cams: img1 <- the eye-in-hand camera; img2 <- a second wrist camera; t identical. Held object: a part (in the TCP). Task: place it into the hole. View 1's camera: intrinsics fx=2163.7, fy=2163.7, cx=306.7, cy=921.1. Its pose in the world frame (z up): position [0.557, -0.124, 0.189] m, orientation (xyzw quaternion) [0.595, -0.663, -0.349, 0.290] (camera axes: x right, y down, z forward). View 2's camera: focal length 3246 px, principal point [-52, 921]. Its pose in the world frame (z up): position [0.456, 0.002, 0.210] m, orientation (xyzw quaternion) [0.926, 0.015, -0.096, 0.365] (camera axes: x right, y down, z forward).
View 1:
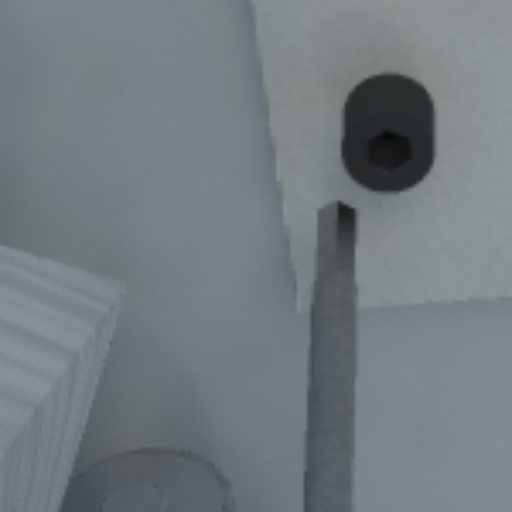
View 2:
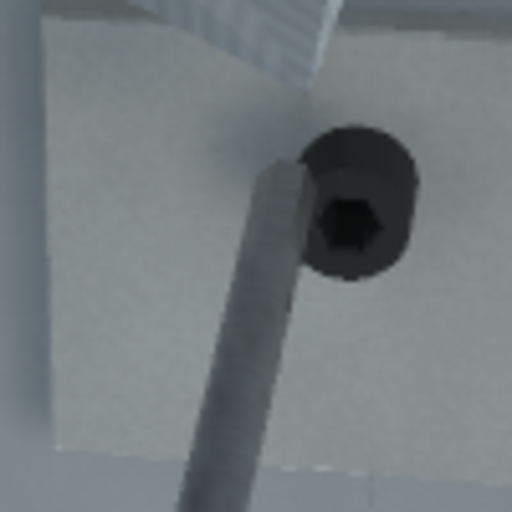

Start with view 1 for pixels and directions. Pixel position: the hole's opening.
[388, 153]
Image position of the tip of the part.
[337, 217]
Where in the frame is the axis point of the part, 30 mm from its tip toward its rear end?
[330, 444]
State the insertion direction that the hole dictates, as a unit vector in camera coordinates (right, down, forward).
[0.03, -0.81, 0.59]
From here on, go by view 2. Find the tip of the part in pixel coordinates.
[287, 182]
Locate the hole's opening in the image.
[347, 226]
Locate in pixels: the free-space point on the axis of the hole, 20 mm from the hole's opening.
[315, 394]
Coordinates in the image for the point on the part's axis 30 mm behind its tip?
[226, 448]
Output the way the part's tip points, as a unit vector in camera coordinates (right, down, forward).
[0.19, -0.68, 0.71]
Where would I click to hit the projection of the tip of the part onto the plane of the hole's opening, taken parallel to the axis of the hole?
[293, 155]
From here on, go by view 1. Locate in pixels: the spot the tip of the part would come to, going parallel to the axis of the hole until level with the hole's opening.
[337, 194]
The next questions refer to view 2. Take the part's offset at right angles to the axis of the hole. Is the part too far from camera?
No
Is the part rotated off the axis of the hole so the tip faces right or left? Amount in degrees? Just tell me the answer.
0°
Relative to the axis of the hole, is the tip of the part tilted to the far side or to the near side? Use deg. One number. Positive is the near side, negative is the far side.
0
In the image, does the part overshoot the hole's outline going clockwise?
Yes.
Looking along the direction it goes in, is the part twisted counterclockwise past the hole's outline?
No.
